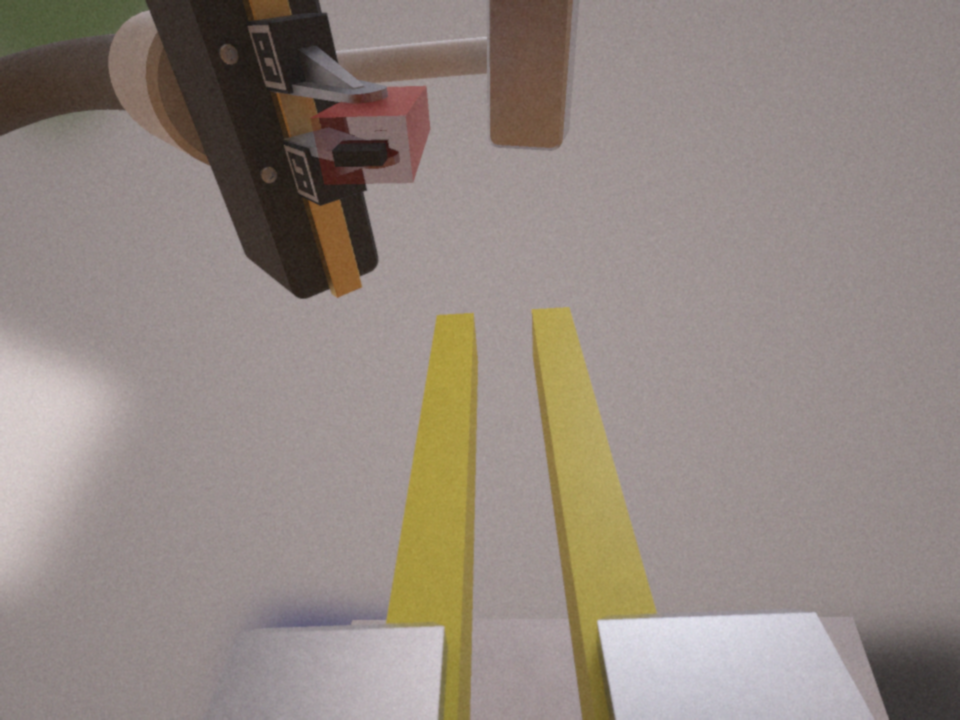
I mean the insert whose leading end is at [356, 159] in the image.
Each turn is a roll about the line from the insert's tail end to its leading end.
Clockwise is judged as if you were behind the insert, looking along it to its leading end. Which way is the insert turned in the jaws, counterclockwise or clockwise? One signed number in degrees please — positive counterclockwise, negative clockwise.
3
